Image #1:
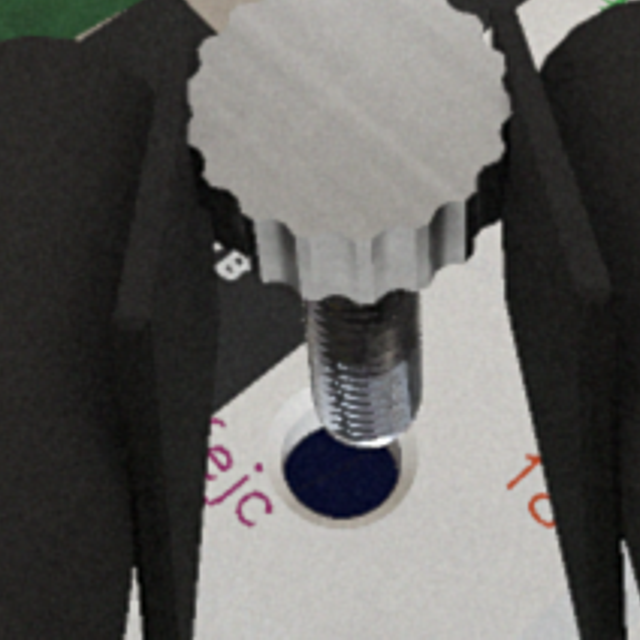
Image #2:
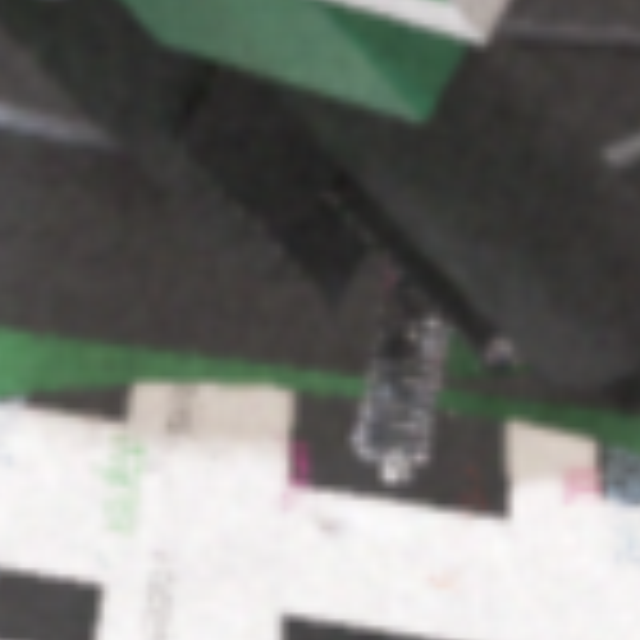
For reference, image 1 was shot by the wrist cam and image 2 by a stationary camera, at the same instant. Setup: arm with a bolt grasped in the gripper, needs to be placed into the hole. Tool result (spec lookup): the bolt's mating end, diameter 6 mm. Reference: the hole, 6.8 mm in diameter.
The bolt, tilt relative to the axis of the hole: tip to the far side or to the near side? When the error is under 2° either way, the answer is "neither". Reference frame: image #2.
Near side
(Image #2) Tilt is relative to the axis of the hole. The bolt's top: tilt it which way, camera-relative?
Toward the camera.
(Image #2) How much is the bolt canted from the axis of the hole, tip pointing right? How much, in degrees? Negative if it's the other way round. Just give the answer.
1
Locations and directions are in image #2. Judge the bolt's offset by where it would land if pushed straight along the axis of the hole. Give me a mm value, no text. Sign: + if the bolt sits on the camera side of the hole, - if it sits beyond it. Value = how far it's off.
1
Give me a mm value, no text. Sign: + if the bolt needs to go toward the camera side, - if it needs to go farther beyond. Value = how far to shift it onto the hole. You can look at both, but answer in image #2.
-1
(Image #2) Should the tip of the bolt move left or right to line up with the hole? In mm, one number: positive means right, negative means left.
-1
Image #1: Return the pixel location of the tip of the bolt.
[367, 396]
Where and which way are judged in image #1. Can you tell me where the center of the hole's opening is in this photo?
[341, 452]
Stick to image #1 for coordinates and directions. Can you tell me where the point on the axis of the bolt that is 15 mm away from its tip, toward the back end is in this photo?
[357, 244]
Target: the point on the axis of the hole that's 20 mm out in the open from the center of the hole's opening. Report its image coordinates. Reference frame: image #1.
[345, 280]
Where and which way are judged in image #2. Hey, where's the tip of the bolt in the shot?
[390, 452]
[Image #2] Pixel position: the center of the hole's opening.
[362, 525]
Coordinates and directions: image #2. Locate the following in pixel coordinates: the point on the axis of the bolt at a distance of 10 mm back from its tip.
[411, 336]
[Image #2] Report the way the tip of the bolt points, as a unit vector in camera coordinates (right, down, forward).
[-0.10, 0.94, 0.33]
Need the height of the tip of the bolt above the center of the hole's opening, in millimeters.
7 mm
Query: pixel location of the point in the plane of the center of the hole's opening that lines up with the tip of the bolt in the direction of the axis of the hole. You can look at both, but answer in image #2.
[374, 531]
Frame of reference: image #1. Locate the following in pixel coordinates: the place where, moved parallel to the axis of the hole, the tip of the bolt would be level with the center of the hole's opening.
[365, 452]
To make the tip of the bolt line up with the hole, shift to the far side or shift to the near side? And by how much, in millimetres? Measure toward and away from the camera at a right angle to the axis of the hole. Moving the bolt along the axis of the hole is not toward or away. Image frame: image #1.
0 mm
